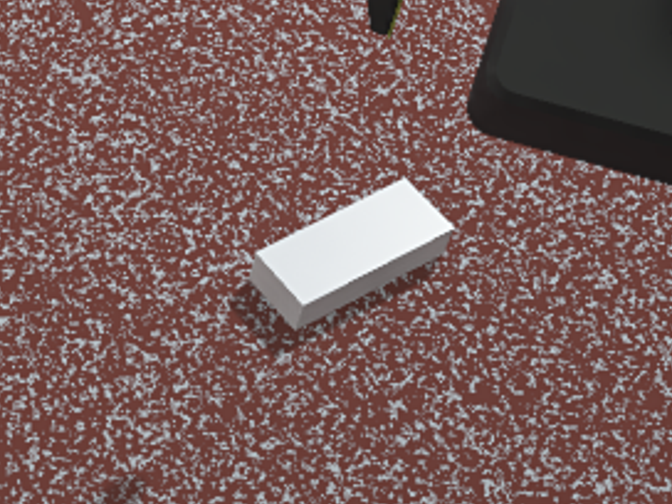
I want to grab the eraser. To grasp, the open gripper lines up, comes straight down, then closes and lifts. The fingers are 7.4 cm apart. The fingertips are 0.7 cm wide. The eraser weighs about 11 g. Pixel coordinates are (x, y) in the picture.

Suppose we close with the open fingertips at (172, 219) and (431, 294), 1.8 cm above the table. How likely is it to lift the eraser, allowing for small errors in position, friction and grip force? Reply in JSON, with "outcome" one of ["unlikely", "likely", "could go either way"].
{"outcome": "unlikely"}
